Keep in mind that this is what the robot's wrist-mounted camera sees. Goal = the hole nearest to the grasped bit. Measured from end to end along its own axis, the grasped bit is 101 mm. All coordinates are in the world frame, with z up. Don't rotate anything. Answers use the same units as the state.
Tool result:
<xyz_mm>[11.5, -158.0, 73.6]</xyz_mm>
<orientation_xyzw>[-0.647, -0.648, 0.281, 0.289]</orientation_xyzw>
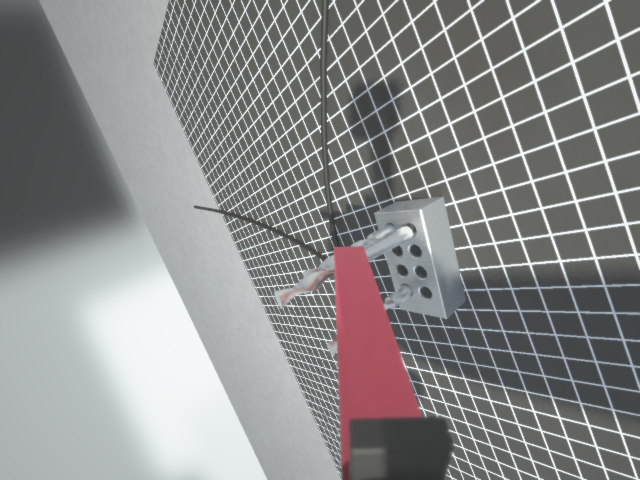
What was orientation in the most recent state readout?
[-0.647, -0.648, 0.281, 0.289]
